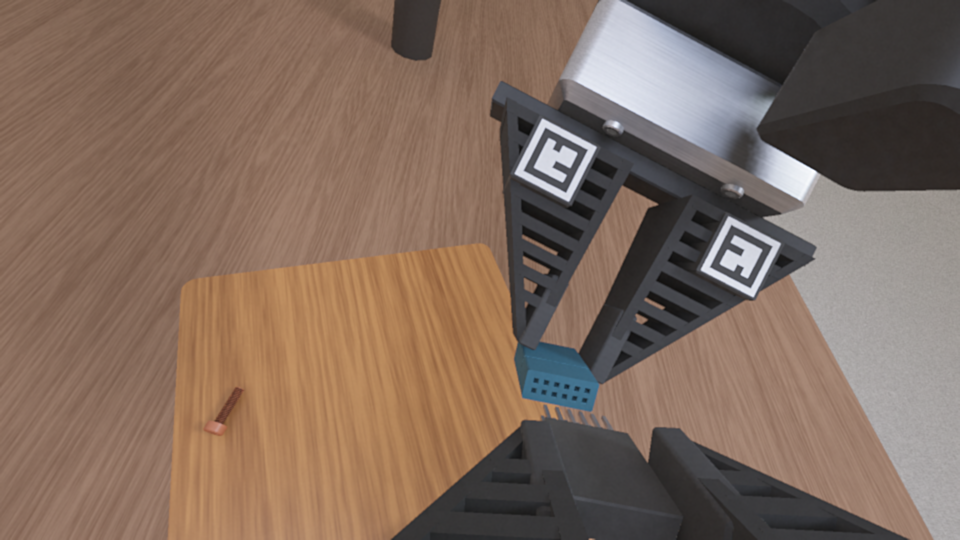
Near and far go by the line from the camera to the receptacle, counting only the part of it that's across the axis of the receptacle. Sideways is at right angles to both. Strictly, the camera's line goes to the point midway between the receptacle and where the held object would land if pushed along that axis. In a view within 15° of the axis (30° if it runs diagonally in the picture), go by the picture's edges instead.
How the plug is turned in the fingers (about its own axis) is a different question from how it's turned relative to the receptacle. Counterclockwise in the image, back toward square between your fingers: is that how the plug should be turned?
Yes

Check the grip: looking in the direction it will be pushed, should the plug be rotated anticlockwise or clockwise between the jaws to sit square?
It should be rotated anticlockwise between the jaws.

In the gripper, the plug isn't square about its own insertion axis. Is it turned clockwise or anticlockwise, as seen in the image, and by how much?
clockwise, 9°
